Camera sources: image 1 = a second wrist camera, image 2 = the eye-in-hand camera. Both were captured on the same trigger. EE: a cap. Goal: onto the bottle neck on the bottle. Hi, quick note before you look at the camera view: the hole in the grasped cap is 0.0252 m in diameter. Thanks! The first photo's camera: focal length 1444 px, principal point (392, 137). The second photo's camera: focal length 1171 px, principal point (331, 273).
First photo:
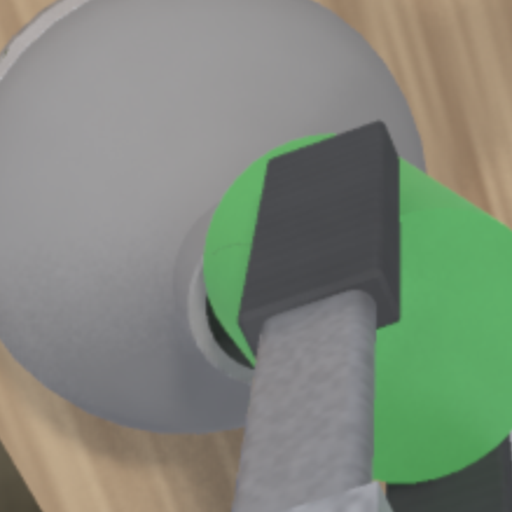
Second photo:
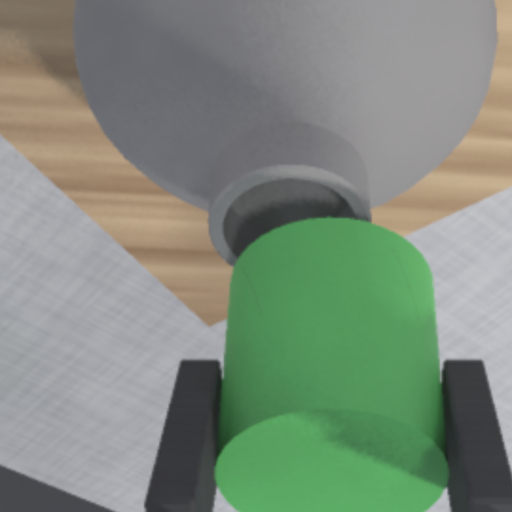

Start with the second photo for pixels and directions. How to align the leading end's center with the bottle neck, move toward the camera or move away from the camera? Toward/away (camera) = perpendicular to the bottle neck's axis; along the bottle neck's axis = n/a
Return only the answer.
Toward
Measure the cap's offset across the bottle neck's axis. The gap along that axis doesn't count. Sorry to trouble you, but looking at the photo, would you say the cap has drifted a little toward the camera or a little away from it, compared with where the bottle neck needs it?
away
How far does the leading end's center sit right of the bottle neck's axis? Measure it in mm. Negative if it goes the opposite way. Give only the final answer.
5.6
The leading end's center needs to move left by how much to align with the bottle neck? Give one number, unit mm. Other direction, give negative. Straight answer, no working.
5.6
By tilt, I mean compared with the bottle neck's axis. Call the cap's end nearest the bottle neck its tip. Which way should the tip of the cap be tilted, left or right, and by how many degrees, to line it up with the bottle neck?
Left, 2 degrees
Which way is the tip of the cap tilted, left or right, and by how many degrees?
Right, 2 degrees
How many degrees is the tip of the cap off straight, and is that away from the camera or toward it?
2°, toward the camera
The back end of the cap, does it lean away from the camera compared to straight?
Yes
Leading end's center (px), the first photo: (321, 251)
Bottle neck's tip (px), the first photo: (282, 298)
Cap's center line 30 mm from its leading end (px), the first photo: (421, 342)
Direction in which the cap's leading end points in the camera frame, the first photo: [-0.38, -0.23, 0.90]
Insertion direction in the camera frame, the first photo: [-0.34, -0.21, 0.92]
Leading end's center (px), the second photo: (331, 288)
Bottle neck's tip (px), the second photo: (290, 229)
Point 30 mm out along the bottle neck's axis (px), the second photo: (293, 396)
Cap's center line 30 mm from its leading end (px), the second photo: (331, 467)
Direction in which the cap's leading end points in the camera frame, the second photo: [0.00, -0.74, 0.68]
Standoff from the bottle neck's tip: 6.1 mm
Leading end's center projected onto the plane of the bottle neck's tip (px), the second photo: (330, 258)
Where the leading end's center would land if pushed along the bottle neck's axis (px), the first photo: (306, 237)
